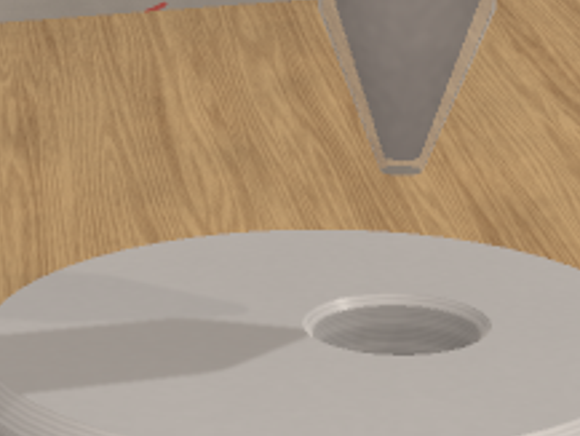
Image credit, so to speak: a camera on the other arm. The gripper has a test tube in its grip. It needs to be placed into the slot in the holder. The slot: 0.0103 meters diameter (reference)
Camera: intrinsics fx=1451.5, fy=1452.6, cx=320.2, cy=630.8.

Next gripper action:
It's lined up and straight, so guide it straight in.

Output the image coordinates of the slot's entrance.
(396,322)

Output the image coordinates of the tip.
(401,170)

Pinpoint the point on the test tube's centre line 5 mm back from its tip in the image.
(404,79)

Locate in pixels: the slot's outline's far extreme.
(397,296)

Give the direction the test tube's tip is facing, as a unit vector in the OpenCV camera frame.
[0.00, 0.86, 0.51]

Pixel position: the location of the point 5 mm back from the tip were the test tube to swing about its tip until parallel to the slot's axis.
(404,79)

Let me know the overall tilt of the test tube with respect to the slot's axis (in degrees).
0.0°

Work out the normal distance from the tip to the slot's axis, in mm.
0.0 mm
